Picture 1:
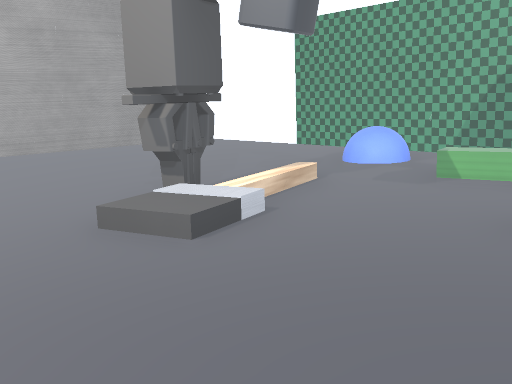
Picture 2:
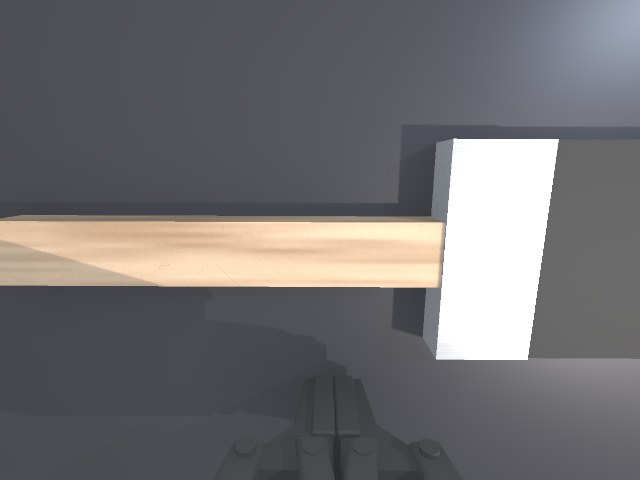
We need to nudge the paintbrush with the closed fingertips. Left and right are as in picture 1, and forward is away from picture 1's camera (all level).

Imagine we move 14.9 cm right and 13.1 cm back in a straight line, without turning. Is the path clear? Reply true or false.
false
